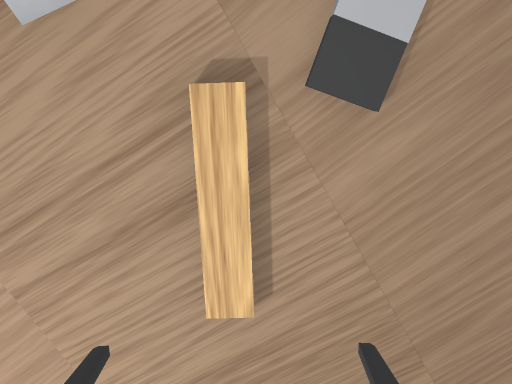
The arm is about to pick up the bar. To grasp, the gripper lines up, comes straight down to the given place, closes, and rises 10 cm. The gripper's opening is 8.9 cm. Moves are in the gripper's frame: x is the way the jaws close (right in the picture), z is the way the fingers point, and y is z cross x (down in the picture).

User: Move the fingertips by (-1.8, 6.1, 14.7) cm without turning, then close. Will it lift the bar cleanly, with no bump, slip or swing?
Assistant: Yes.

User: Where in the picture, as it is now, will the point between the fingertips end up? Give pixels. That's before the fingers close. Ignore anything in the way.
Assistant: (224, 293)

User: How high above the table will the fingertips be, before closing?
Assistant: 0.4 cm
